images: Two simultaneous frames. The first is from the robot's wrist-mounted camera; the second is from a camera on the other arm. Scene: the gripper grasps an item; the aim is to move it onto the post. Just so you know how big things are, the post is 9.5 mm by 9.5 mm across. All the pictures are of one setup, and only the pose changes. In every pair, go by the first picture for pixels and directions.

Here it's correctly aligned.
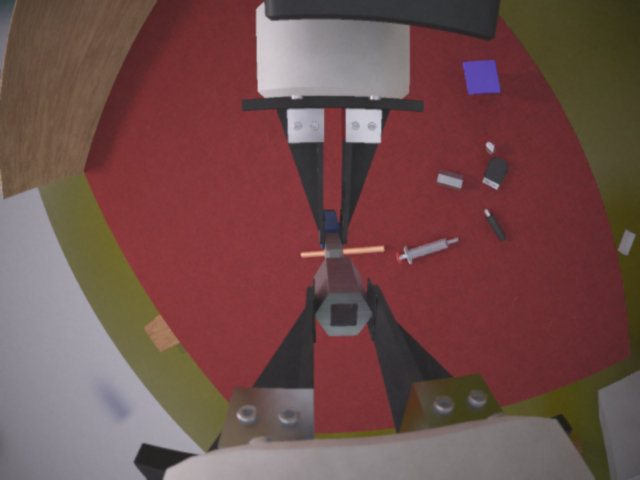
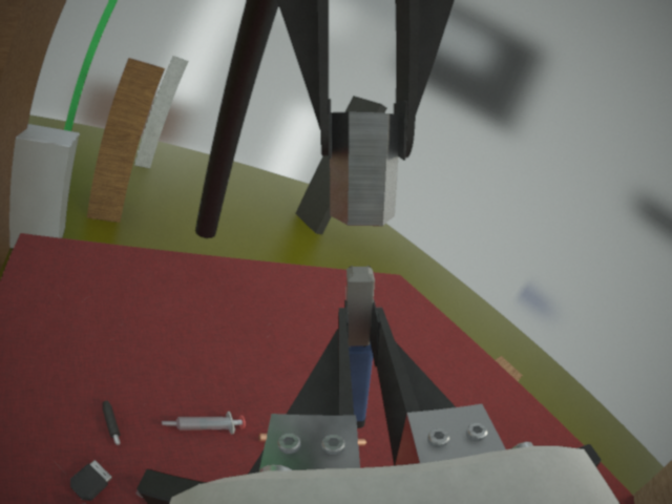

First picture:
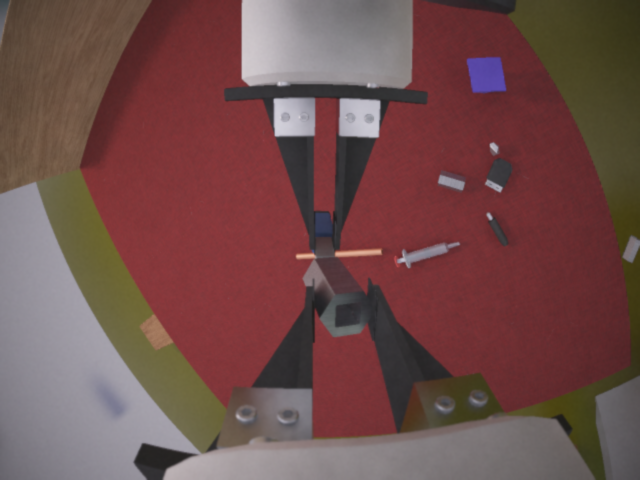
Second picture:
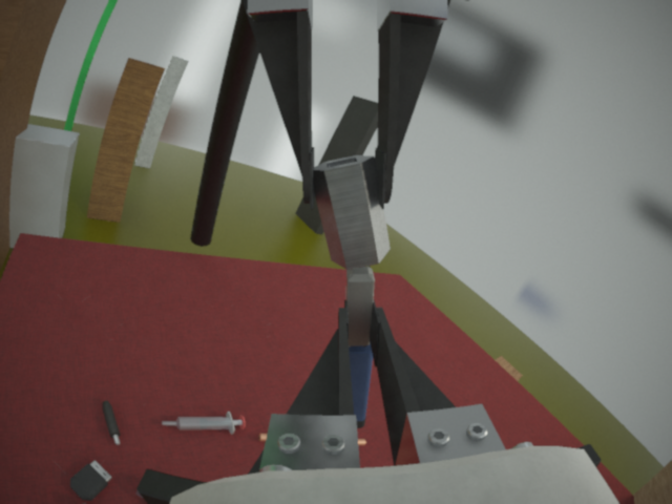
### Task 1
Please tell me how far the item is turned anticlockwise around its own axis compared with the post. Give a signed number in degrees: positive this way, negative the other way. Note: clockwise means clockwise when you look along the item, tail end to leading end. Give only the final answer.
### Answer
0

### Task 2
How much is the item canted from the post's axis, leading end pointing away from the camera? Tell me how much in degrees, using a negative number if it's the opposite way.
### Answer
-2
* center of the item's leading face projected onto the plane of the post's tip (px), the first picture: [325, 271]
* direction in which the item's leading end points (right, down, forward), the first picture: [-0.22, -0.33, 0.92]
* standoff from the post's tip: 4.6 mm

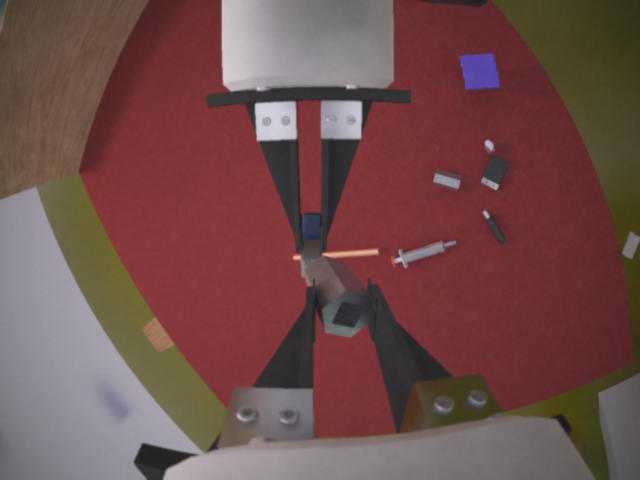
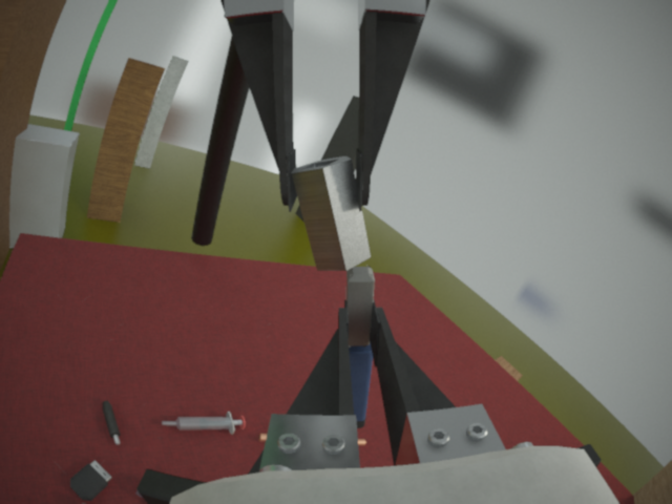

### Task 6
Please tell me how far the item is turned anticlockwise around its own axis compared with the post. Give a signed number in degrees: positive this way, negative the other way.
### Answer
-23

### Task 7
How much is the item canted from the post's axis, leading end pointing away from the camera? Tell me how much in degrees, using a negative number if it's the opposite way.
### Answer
-1
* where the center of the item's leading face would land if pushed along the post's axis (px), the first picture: [325, 271]
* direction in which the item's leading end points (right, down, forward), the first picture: [-0.22, -0.34, 0.91]
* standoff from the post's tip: 4.2 mm

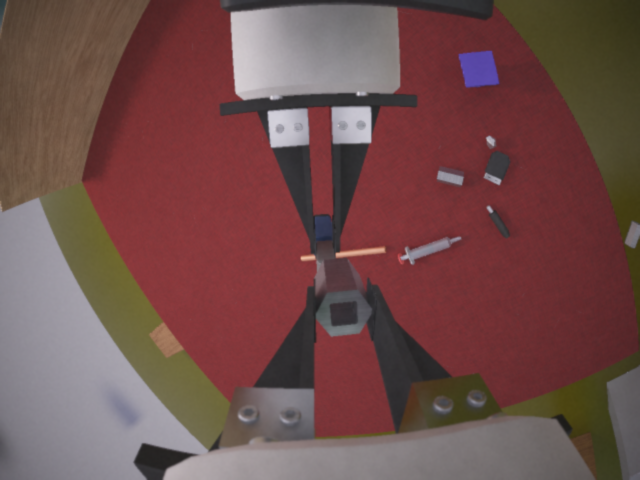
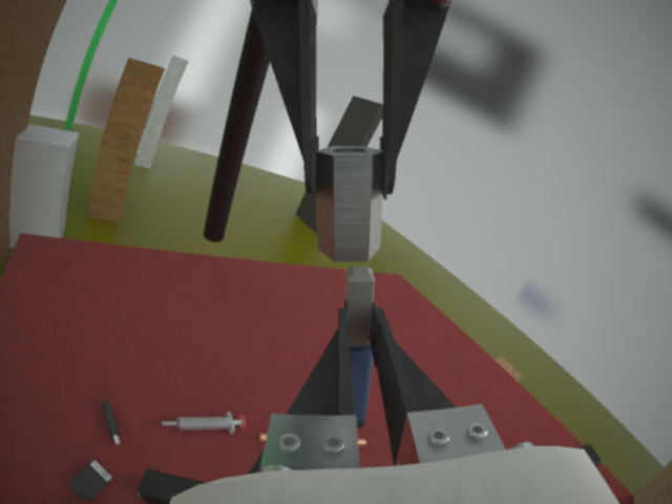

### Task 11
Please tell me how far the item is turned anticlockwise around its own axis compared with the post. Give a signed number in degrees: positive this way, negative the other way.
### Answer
3

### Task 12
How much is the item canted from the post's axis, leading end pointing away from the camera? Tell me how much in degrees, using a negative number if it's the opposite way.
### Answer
2
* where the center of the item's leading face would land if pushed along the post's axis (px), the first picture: [335, 269]
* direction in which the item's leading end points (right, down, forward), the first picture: [-0.02, -0.30, 0.95]
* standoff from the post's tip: 8.3 mm

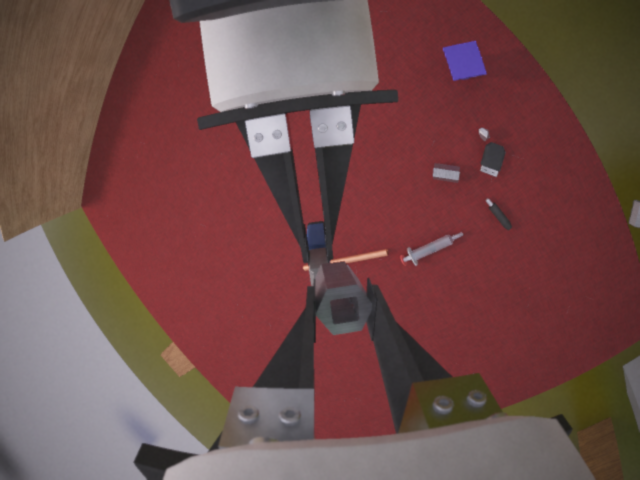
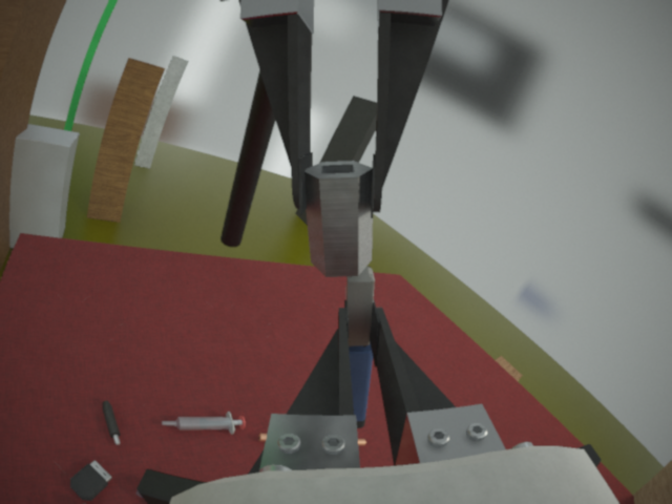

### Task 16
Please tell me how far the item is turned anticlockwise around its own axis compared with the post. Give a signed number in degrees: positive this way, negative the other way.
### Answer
0

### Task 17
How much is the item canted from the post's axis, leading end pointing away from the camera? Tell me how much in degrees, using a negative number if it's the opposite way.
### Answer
6
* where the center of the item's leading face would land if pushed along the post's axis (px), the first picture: [334, 278]
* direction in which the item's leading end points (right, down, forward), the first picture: [-0.05, -0.20, 0.98]
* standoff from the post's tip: 2.8 mm
